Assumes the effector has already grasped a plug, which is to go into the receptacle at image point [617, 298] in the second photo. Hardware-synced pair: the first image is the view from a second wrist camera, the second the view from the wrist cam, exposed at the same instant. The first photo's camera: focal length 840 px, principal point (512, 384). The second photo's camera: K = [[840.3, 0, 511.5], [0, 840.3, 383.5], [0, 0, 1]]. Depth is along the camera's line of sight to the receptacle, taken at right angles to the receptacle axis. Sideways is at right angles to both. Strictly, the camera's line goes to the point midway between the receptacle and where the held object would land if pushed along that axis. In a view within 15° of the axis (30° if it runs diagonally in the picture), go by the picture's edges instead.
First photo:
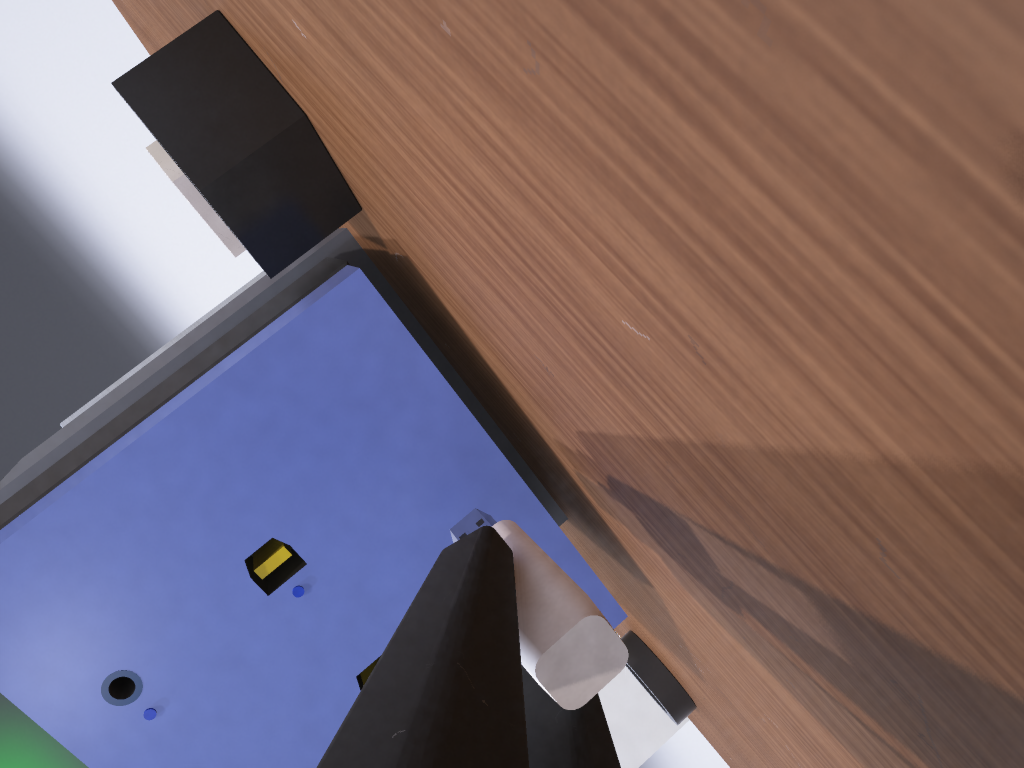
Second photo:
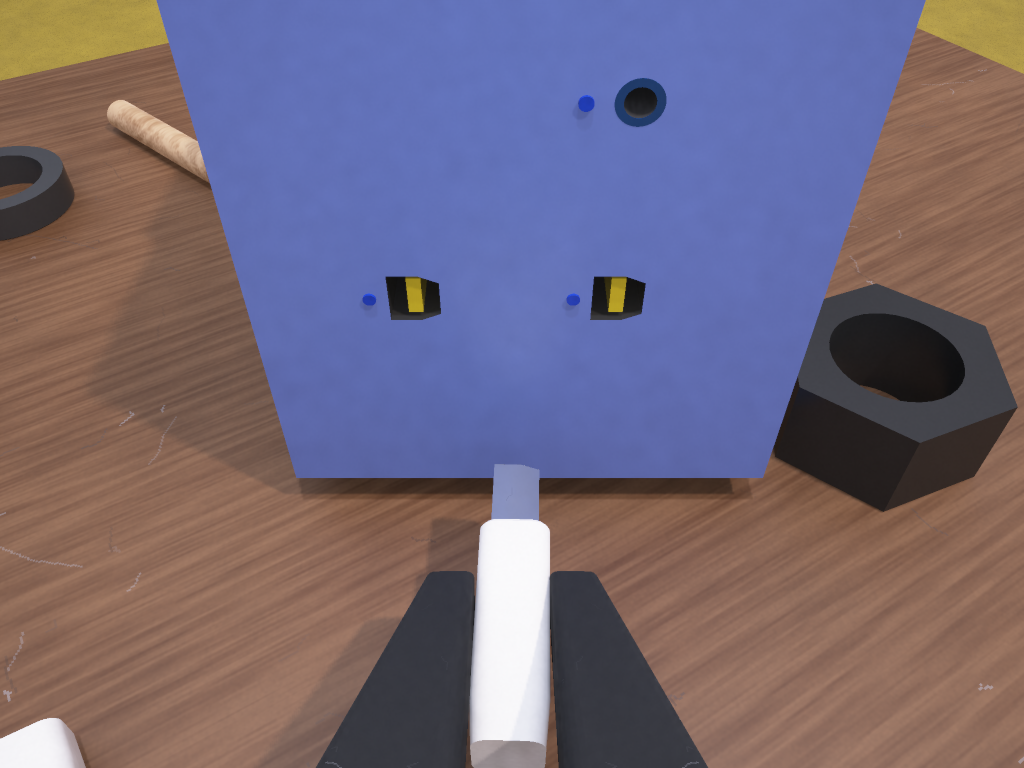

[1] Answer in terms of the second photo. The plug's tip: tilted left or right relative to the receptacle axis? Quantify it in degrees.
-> 2° right

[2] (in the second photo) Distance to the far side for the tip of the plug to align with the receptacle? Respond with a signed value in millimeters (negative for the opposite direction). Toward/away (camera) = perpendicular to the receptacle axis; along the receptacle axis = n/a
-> -28.3

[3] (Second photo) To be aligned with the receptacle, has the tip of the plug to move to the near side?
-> yes

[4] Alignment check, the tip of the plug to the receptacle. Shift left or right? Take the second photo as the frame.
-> right
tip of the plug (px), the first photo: (474, 533)
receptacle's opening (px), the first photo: (273, 564)
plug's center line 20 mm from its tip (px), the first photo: (513, 580)
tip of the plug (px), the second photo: (516, 478)
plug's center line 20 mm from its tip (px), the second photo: (513, 585)
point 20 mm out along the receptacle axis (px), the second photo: (631, 395)
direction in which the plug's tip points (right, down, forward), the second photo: [0.03, -0.71, 0.70]
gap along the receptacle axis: 10.5 mm
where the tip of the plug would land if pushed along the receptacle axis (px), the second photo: (516, 430)
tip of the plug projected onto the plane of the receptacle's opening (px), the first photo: (458, 513)

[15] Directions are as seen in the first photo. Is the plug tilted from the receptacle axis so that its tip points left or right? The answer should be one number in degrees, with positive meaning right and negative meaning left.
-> -1

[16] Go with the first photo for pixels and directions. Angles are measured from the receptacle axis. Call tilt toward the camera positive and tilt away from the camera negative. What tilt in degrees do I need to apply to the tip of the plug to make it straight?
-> -2°

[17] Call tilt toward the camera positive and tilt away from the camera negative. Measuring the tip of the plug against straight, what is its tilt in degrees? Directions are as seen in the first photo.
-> +2°
